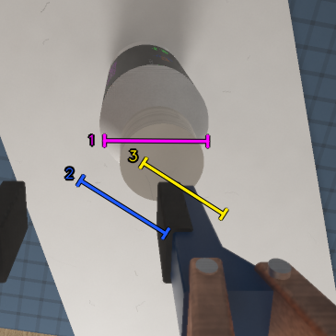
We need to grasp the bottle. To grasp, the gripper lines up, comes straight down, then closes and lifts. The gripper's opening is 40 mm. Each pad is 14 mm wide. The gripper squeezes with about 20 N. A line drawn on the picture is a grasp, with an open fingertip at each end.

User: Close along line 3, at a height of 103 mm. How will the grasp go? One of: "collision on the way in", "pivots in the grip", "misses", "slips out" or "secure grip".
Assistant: collision on the way in
